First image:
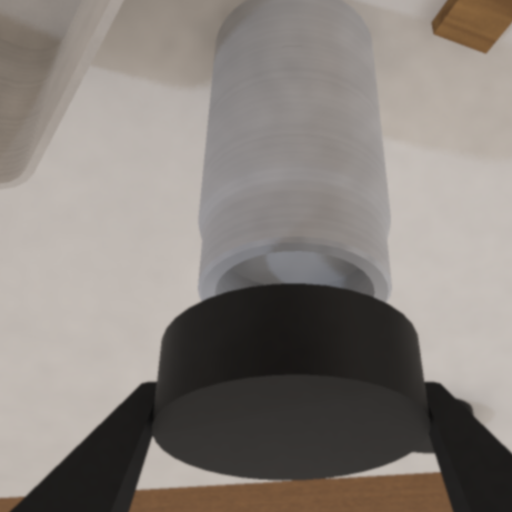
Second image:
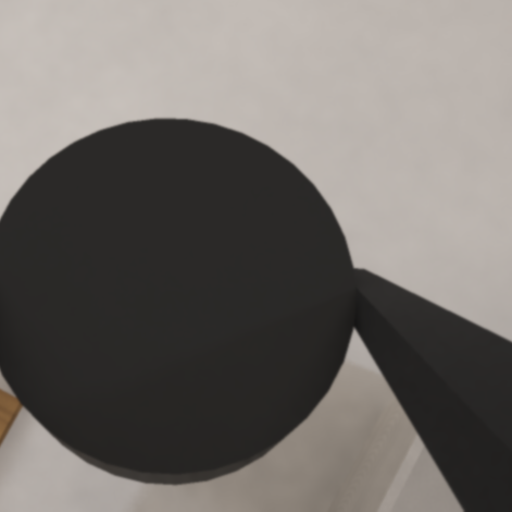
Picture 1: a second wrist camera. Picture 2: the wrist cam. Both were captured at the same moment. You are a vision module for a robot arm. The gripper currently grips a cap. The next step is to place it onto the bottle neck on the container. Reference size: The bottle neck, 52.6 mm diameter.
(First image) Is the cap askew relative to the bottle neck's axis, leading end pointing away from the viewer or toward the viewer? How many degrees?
1° away
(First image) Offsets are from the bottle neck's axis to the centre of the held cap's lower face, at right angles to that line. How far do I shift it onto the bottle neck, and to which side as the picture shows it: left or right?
1.2 mm to the right
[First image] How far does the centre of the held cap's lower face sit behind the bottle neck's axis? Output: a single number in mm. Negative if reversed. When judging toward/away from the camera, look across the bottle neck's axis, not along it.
-18.3
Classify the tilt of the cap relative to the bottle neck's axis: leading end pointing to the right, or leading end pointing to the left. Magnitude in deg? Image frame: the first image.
1° left
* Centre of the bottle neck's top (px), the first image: [294, 296]
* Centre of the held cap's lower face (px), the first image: [290, 351]
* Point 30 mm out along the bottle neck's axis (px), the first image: [295, 401]
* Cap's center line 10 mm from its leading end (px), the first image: [290, 392]
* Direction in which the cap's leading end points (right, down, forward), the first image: [-0.01, -0.79, 0.62]
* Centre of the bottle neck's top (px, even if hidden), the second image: [162, 269]
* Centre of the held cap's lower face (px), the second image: [166, 312]
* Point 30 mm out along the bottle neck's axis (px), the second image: [163, 211]
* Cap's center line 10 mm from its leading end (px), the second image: [166, 294]
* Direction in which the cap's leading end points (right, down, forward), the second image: [0.05, 0.44, 0.90]
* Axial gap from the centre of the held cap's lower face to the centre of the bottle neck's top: 25.6 mm
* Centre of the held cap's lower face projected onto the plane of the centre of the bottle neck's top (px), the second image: [164, 349]
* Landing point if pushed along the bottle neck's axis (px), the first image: [290, 258]
